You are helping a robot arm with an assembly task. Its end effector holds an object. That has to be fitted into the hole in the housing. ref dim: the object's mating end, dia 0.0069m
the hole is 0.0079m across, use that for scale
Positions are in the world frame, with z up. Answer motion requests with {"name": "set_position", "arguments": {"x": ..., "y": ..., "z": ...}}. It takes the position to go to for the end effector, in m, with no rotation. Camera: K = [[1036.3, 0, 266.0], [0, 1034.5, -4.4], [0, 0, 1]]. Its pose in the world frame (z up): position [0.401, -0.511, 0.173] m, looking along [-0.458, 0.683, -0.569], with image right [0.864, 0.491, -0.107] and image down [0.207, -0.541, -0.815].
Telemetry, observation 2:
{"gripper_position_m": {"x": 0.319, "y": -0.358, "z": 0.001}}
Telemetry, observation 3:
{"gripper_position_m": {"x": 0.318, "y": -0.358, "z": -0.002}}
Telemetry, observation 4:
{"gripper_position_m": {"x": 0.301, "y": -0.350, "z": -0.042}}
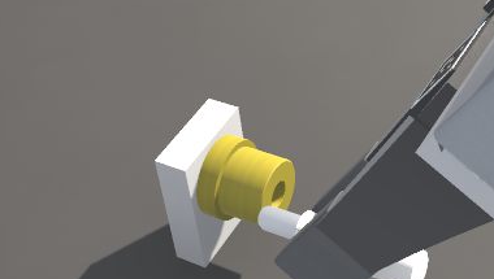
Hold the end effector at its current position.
{"name": "set_position", "arguments": {"x": 0.301, "y": -0.350, "z": -0.042}}

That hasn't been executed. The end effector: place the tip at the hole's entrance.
{"name": "set_position", "arguments": {"x": 0.297, "y": -0.335, "z": -0.050}}
